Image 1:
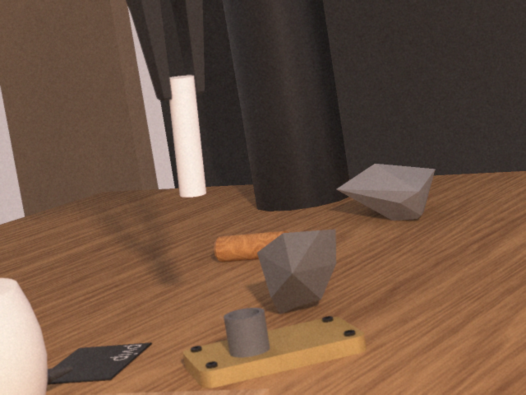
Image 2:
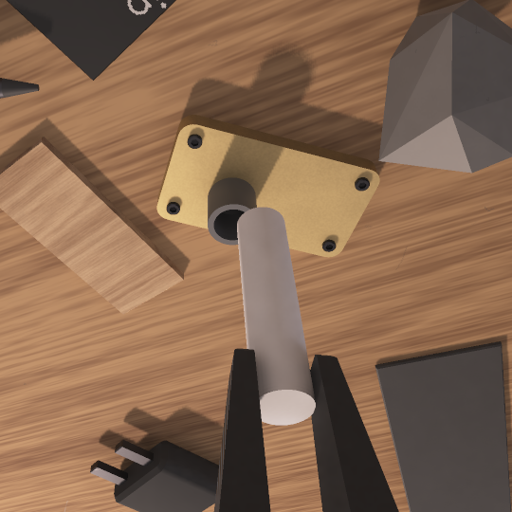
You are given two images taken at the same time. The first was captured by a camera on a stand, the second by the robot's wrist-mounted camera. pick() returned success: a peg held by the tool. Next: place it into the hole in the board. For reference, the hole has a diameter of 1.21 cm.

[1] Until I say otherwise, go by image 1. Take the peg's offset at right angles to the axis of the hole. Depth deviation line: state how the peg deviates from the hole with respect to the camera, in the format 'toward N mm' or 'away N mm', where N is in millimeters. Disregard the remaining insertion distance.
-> away 31.2 mm
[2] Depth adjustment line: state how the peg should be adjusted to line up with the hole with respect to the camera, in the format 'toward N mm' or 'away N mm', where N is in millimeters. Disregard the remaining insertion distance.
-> toward 31.2 mm
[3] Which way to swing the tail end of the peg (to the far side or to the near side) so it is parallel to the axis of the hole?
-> Far side
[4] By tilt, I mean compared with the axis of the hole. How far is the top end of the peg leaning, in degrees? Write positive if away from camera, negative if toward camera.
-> -3°
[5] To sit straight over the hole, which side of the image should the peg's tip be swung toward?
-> Right
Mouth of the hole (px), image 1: [243, 313]
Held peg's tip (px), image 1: [193, 194]
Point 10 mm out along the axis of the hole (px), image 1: [239, 288]
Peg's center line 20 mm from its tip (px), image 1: [187, 145]
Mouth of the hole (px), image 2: [233, 225]
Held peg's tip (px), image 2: [260, 225]
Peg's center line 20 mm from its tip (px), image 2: [268, 289]
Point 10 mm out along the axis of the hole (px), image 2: [233, 244]
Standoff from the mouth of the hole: 44.9 mm
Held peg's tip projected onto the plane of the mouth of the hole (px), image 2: [250, 130]
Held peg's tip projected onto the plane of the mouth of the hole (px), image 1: [210, 300]
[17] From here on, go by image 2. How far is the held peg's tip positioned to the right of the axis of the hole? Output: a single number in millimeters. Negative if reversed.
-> 7.2
